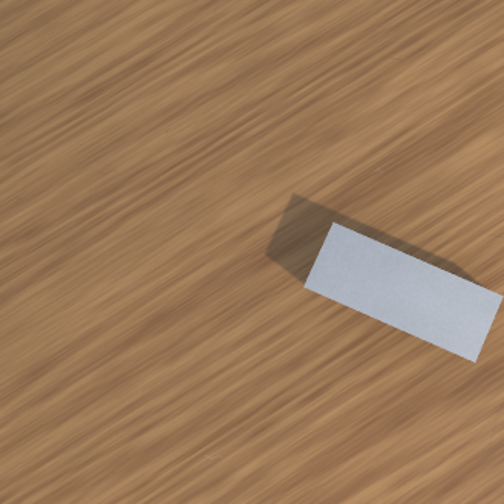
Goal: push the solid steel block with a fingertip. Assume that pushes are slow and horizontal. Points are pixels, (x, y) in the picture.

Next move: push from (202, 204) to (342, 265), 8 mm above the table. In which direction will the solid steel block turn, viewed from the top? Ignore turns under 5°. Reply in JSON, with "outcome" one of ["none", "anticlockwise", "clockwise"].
{"outcome": "none"}
